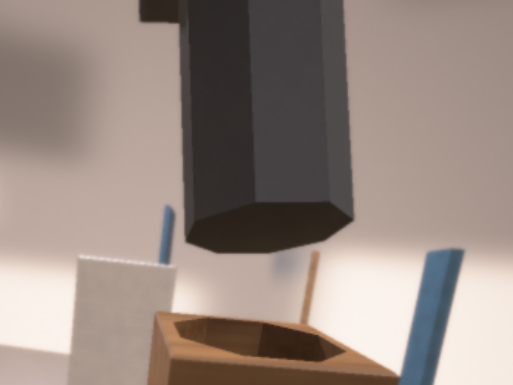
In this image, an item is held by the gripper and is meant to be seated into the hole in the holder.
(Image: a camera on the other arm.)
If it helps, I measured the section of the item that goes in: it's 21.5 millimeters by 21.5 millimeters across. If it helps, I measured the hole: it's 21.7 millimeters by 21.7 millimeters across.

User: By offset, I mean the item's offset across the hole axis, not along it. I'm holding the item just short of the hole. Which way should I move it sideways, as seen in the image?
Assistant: Right.
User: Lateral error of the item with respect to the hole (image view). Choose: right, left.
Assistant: Left
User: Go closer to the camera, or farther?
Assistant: Closer.
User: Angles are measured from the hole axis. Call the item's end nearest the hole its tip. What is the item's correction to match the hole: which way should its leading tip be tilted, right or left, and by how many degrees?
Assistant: Left, 11.3 degrees
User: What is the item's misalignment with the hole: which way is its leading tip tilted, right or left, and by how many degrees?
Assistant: Right, 11.3 degrees
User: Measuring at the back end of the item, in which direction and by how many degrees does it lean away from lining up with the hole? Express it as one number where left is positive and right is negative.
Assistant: +11.3°
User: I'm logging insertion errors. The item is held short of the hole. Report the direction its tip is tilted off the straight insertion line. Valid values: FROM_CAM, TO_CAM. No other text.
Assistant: TO_CAM
